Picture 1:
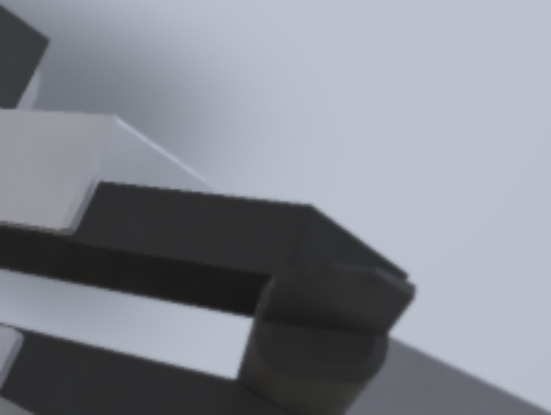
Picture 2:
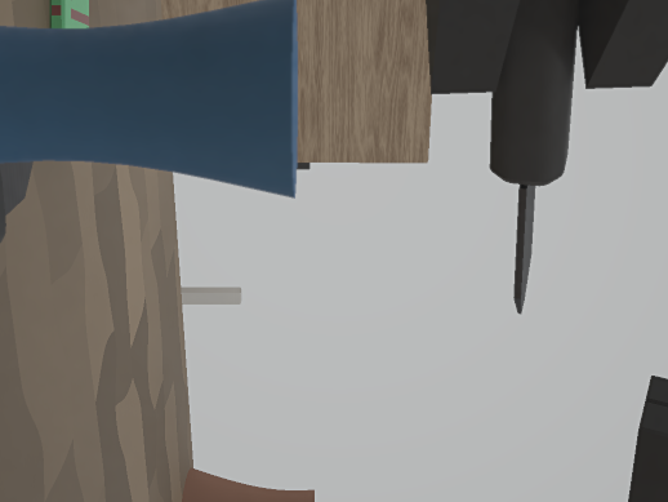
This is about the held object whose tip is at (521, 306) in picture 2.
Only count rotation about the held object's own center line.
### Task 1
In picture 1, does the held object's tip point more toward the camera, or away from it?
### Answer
Toward
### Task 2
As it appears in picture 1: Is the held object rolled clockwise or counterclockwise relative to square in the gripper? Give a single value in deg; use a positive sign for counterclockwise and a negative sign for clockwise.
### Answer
17
